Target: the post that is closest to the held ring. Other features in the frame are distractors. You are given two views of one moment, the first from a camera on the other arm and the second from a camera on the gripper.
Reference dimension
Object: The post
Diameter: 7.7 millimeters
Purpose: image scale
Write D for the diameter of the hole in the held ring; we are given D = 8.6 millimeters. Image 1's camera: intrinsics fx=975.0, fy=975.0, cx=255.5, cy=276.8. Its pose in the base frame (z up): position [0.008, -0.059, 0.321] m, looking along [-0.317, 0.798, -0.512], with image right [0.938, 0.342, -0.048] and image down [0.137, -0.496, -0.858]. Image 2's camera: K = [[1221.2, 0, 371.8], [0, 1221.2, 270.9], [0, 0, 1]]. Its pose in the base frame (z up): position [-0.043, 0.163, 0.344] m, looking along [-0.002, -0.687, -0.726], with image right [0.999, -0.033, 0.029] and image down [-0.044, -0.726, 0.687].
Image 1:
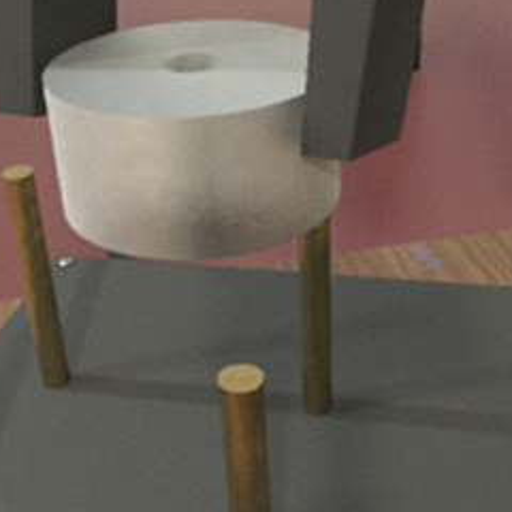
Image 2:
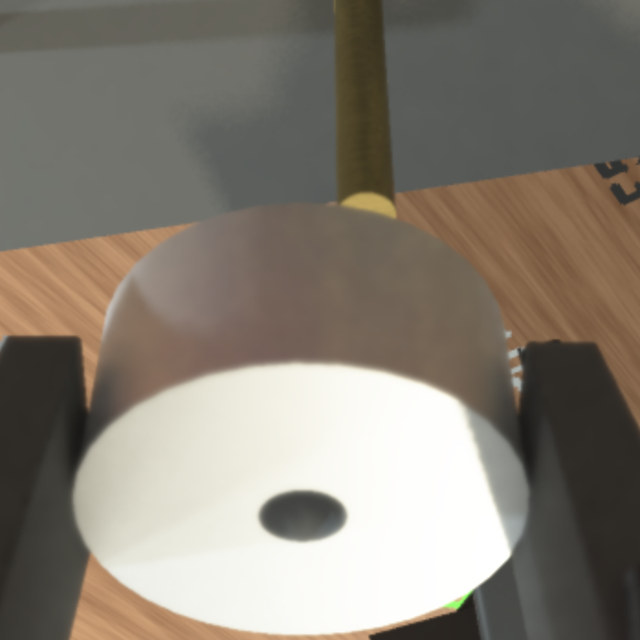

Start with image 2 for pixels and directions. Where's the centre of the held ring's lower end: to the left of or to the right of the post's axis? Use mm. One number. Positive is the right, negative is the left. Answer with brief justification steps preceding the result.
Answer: Leading end at (305, 353), post at (366, 216)
Gap along the axis ≈ 29.7 mm
Pushed straight on, it lands at (308, 179)
Its miss has a component of 57.6 px to the left
Scale that way ≈ 7.87 px/mm
Offset = 57.6 / 7.87 = 7.3 mm
Answer: -7.3
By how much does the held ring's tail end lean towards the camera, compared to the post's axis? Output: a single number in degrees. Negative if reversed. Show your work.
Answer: If it were straight, the held ring would be seen about 47° from end-on
It's seen about 47° from end-on
Its tail end leans 47 - 47 = 0°
Answer: 0
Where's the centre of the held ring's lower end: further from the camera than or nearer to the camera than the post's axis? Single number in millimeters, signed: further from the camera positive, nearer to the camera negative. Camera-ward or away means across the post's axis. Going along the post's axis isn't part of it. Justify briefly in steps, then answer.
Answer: Image 2: leading end at (305, 353), post at (366, 216)
Image 1: leading end at (202, 193), post at (240, 378)
Let g be the gap along the axis, d the offset away from image 2's camera, and s the offset to the right in image 2
s ≈ -7.3 mm
In image 2 it looks 14.5 mm out along the axis: 0.65 g + 0.76 d + 0.03 s = 14.5
In image 1 it looks 29.1 mm out along the axis: 0.8 g - 0.54 d - 0.26 s = 29.1
Solving: g = 29.8 mm, d = -6.2 mm
Answer: -6.2
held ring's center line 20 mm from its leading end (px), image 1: (192, 69)
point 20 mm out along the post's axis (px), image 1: (233, 273)
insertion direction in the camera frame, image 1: [0.05, 0.86, 0.51]
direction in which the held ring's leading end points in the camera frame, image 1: [0.05, 0.86, 0.51]
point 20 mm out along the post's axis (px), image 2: (370, 327)
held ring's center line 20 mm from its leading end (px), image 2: (303, 507)
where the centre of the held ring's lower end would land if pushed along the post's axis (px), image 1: (215, 349)
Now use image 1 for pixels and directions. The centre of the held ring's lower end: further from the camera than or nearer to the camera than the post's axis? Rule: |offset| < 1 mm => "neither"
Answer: further
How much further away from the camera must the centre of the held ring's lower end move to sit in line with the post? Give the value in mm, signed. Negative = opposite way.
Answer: -8.9
